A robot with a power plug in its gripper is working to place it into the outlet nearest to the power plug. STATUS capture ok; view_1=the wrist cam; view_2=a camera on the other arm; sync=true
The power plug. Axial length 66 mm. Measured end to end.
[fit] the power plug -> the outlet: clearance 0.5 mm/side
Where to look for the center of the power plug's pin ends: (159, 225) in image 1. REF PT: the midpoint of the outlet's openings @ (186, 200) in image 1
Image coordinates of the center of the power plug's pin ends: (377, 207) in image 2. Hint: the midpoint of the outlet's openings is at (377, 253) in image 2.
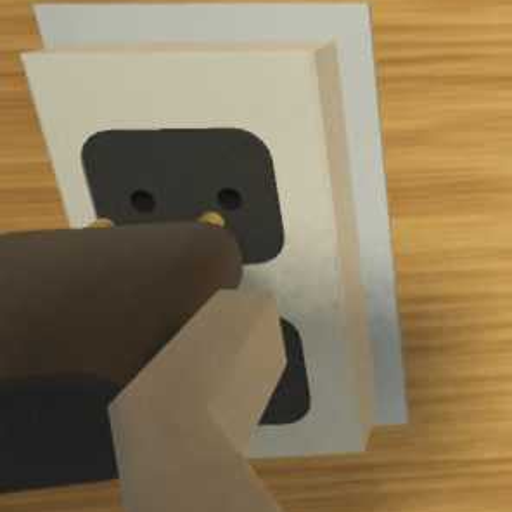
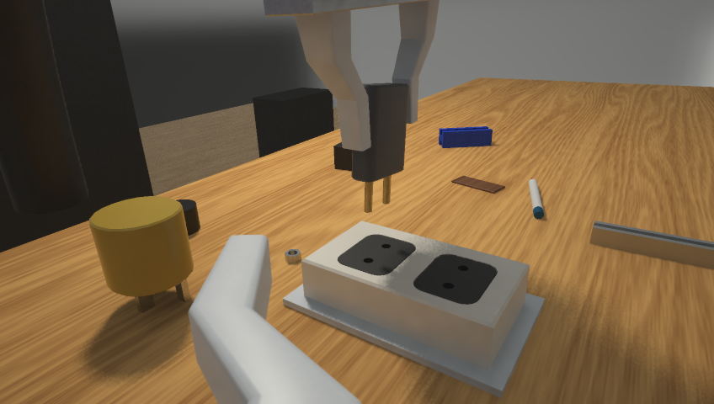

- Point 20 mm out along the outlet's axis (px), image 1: (144, 232)
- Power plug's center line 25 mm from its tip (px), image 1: (104, 280)
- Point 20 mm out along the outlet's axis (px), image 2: (377, 220)
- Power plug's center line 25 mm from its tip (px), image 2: (379, 163)
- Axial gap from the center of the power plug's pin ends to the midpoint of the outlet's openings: 24.9 mm
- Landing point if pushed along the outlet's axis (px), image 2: (377, 247)
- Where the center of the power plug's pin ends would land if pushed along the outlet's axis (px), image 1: (209, 185)

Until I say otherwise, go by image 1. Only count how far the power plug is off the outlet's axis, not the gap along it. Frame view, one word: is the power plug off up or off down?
up

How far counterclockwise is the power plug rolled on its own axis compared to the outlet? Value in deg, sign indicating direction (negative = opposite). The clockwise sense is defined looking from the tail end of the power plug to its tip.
0

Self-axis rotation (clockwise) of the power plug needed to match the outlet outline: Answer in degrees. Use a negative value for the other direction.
0
